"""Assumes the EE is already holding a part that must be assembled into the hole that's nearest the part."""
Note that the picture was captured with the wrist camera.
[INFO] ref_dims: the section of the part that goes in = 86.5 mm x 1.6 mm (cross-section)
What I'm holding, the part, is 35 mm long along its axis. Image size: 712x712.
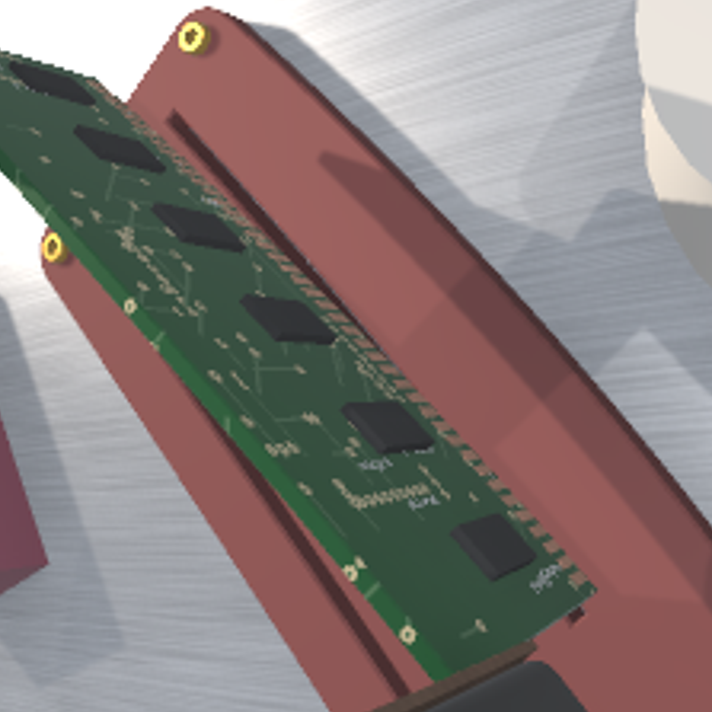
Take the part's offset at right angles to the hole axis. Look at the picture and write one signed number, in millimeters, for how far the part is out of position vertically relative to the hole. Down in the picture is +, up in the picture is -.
-3 mm
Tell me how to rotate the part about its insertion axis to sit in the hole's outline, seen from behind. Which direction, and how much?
Clockwise, 3 degrees
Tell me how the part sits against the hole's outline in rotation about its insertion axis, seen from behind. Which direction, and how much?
Counterclockwise, 3 degrees
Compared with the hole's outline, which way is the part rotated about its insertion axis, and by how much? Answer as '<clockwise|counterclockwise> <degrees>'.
counterclockwise 3
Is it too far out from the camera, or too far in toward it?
Too far in toward the camera, 3 mm.
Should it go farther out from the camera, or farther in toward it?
Farther out from the camera, 3 mm.
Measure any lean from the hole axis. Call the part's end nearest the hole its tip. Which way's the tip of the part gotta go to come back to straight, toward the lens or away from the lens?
Toward
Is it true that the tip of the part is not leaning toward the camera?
Yes
